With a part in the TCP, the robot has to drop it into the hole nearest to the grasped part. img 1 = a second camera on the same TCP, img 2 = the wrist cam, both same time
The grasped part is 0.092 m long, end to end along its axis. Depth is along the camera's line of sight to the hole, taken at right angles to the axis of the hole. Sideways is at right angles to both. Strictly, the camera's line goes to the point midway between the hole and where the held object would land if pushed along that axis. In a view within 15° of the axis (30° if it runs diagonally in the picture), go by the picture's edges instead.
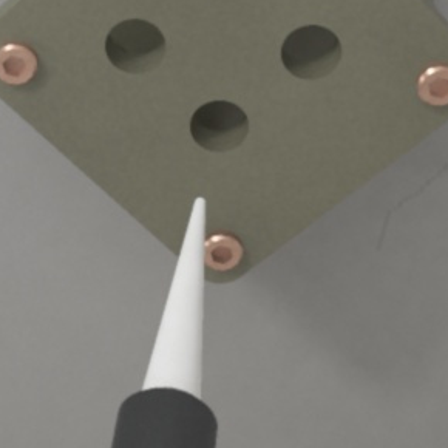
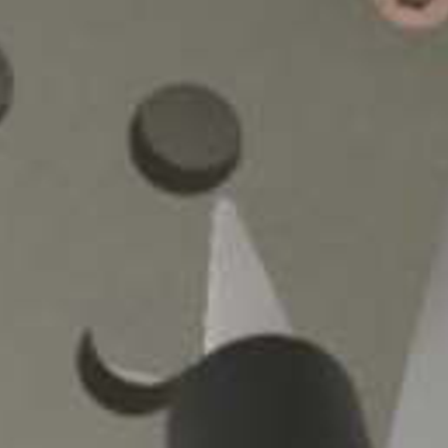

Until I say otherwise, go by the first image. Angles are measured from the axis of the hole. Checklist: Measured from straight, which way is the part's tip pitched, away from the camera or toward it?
The tip is pitched 8° toward the camera.

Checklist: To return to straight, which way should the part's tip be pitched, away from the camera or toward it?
The tip should be pitched 8° away from the camera.

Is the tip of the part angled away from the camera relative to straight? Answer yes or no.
no

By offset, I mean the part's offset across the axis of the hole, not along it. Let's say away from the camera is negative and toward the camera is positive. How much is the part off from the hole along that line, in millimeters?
-3 mm

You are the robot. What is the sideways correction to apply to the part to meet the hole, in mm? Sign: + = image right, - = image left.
+3 mm

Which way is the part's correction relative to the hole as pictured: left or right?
Right

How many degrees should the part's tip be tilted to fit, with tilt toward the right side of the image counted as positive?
-6°

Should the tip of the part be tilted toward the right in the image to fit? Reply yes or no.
no

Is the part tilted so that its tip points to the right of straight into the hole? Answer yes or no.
yes
